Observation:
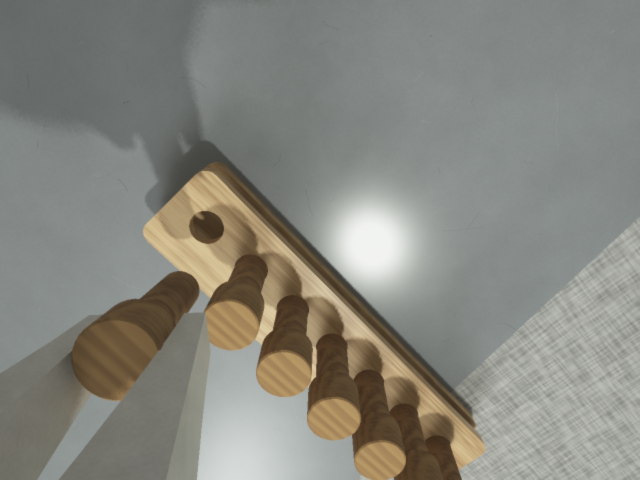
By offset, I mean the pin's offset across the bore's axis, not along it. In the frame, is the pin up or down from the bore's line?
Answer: It's down from the line in the frame.

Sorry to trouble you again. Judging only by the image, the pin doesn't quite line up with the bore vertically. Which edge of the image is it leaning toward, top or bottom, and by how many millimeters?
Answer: Bottom, 11.8 mm

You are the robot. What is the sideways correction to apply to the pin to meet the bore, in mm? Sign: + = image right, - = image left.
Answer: +2.2 mm

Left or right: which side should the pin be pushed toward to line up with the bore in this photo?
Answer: right

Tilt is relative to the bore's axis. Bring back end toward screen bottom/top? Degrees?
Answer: Toward screen bottom, 11°

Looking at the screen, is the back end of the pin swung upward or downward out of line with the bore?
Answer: upward

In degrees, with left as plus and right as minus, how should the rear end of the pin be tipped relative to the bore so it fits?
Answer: +5°
